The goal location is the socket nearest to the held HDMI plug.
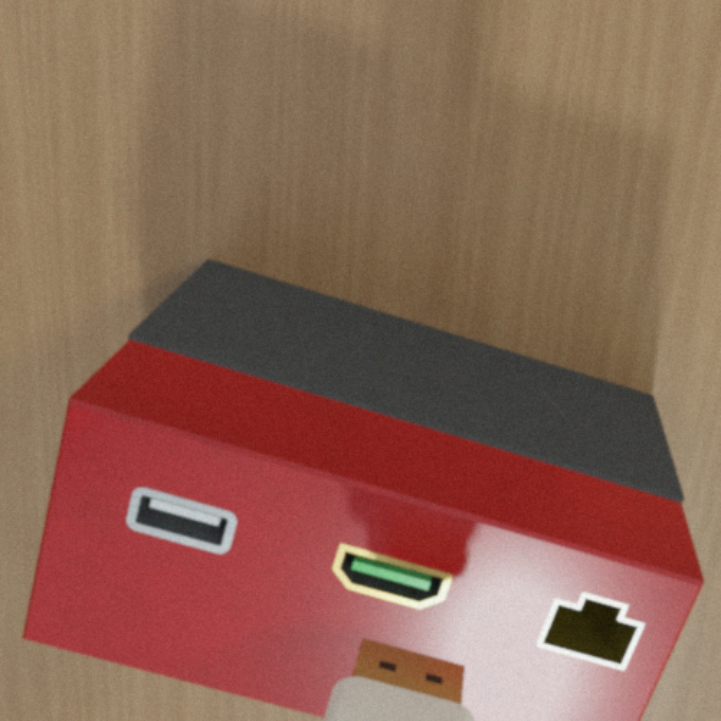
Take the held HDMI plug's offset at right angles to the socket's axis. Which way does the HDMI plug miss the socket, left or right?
right
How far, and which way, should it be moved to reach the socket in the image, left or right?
4.7 mm left
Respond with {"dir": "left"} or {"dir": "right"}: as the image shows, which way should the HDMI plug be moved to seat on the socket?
{"dir": "left"}
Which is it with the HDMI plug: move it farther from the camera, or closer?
Move it closer to the camera, 4.9 mm.
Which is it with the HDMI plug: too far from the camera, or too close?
Too far from the camera, 4.9 mm.
